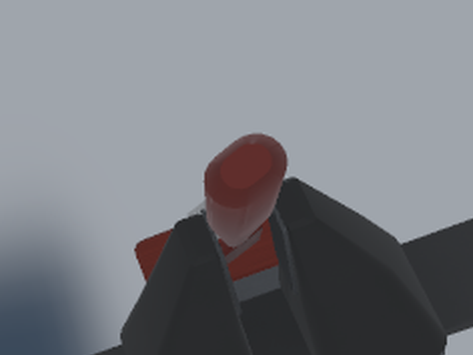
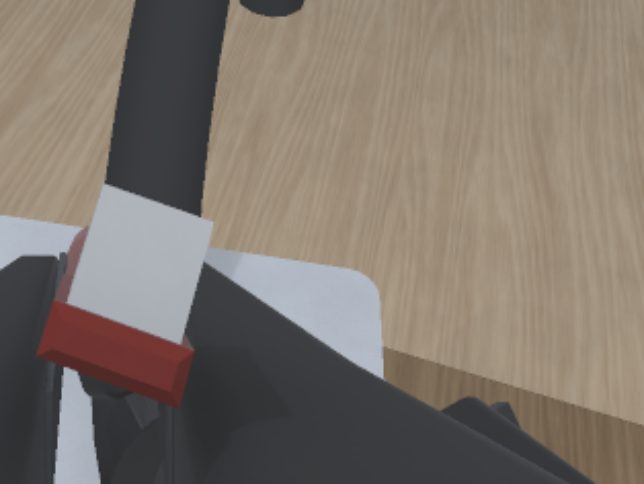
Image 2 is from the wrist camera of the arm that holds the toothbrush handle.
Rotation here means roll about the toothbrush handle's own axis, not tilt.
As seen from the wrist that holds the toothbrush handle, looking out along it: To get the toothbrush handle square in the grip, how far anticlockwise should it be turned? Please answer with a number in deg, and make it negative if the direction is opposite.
+18
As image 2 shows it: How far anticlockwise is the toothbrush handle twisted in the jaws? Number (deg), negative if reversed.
-18
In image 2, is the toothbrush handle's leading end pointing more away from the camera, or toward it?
Away
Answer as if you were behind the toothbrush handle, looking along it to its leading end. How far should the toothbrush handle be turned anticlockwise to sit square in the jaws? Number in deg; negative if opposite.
+18
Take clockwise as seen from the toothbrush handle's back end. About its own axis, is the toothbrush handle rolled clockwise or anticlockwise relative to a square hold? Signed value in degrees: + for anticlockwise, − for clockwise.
-18
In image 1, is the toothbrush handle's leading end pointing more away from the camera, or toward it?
Toward
